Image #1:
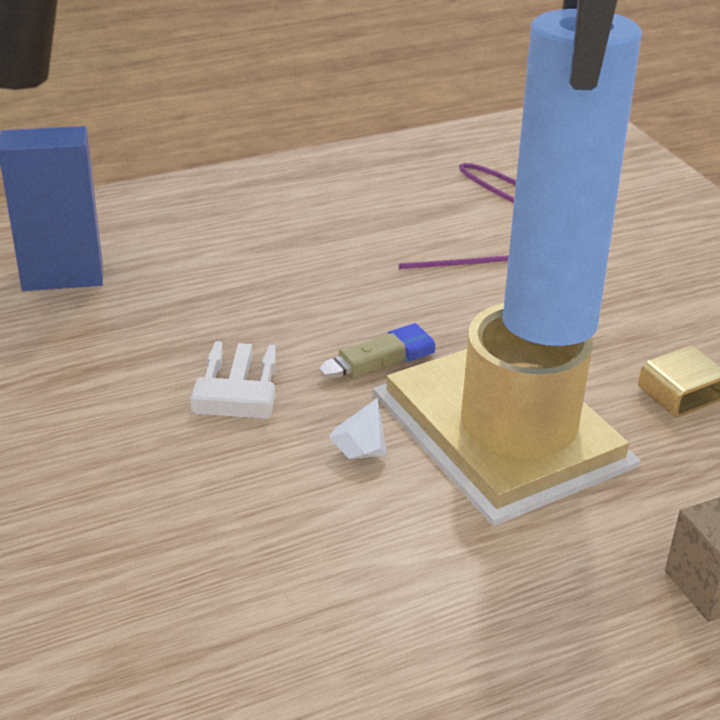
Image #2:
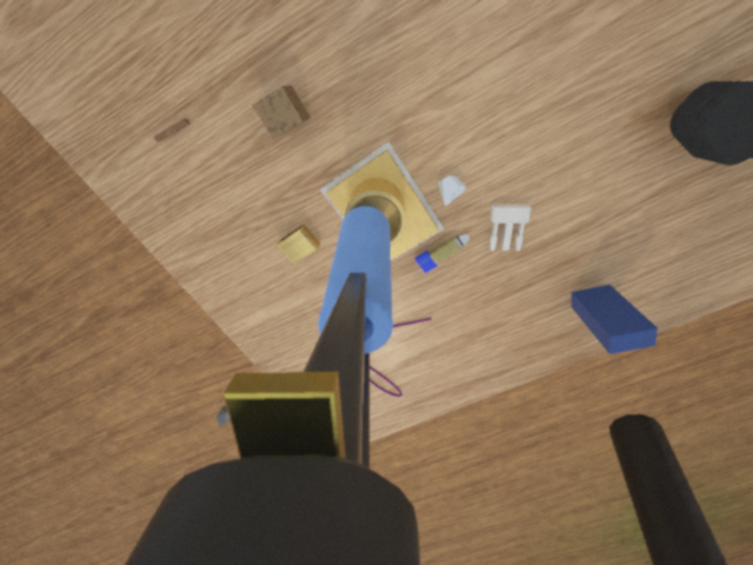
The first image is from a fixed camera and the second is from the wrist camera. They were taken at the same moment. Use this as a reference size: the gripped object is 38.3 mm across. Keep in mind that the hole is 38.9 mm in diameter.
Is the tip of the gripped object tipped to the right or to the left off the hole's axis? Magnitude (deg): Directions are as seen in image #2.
left, 1 degree

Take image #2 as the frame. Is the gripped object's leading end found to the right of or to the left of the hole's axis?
left

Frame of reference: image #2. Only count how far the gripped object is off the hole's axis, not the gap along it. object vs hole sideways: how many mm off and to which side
7 mm, left

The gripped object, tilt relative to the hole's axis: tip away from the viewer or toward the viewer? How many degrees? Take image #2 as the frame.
toward, 4 degrees

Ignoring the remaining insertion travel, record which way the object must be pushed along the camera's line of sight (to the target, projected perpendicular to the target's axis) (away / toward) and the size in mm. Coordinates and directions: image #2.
Toward, 5 mm

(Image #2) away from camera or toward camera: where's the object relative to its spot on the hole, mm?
away from camera, 5 mm

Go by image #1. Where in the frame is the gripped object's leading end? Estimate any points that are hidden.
[550, 320]

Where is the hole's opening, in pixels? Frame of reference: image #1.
[530, 336]

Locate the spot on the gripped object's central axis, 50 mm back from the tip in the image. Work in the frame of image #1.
[564, 207]

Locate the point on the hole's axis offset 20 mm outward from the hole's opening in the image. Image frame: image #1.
[536, 295]

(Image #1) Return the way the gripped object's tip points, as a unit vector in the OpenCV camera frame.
[-0.02, 0.84, 0.54]

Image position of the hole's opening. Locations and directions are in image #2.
[375, 221]

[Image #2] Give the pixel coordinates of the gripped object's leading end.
[365, 229]

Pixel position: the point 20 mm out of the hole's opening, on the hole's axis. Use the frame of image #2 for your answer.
[374, 230]

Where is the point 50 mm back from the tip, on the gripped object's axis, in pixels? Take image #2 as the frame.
[362, 260]

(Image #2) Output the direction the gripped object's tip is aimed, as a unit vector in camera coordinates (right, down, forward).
[-0.02, -0.53, 0.85]

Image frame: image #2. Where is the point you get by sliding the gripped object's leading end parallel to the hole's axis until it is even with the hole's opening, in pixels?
[366, 227]

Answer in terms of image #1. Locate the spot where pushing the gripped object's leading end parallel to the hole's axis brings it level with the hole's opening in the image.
[548, 331]

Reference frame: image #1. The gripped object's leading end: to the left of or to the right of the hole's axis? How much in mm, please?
right, 7 mm

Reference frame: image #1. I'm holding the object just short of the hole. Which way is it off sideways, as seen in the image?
Right.
